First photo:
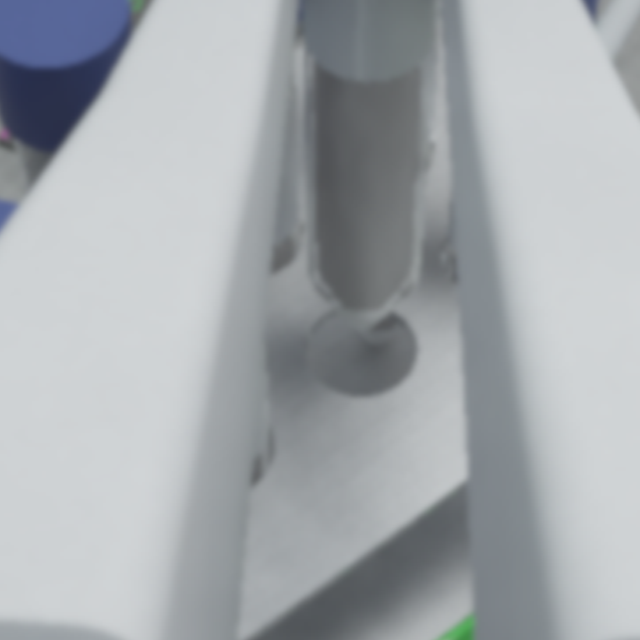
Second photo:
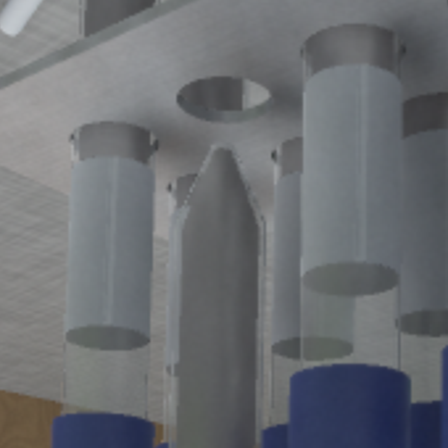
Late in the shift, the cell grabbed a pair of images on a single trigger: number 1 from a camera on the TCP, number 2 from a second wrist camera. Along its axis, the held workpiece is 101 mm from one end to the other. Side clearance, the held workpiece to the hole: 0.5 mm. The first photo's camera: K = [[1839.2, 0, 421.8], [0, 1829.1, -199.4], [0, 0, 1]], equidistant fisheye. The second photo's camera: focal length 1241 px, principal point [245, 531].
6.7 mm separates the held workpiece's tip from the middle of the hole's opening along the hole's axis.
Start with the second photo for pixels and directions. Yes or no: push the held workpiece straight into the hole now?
Yes. It's lined up and straight, so guide it straight in.
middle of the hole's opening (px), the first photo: [361, 349]
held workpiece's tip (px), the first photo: [362, 318]
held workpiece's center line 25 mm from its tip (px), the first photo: [365, 190]
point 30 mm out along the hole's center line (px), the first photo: [364, 200]
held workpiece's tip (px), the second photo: [223, 146]
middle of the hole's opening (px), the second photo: [224, 100]
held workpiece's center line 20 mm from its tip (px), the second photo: [219, 286]
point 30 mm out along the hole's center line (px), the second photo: [219, 310]
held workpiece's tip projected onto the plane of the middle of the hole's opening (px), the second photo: [224, 100]
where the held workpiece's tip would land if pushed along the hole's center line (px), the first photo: [361, 349]
